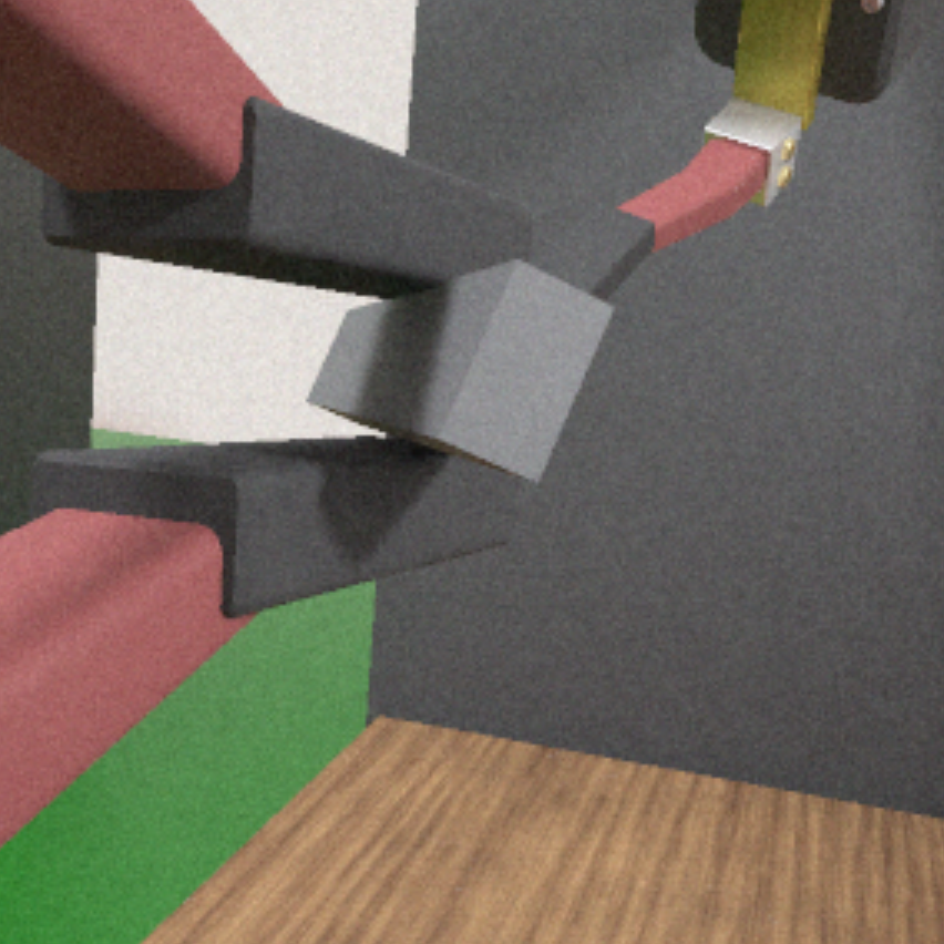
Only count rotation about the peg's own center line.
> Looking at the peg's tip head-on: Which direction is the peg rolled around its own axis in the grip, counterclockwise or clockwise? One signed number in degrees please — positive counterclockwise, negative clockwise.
21
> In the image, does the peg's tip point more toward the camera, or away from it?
away
